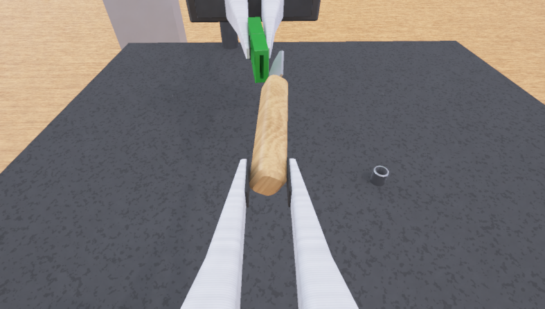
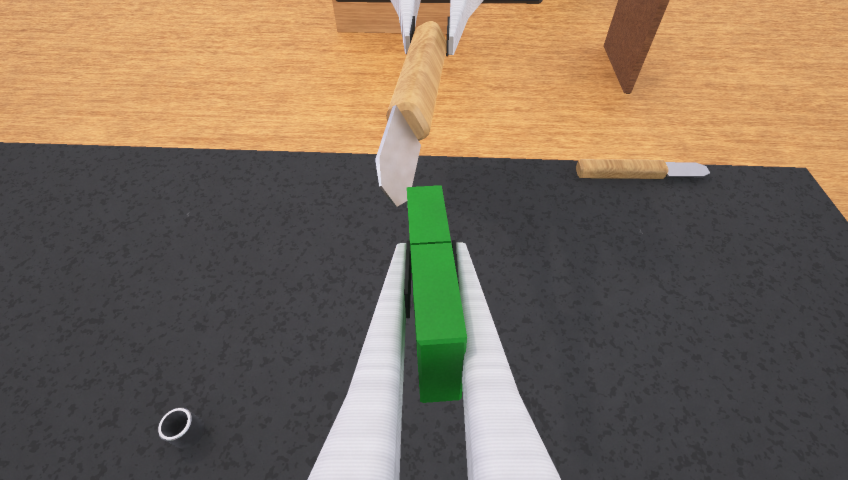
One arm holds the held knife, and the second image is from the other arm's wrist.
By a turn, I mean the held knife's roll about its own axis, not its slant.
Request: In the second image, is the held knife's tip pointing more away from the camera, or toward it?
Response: Toward
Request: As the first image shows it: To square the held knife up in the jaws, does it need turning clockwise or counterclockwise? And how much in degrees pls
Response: Counterclockwise, 28°
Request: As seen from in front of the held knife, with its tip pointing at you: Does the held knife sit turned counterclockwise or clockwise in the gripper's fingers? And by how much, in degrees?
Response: Counterclockwise, 28°
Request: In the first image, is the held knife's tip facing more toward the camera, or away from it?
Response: Away
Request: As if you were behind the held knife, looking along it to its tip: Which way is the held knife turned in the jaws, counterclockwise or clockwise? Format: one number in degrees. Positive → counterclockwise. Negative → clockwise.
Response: -28
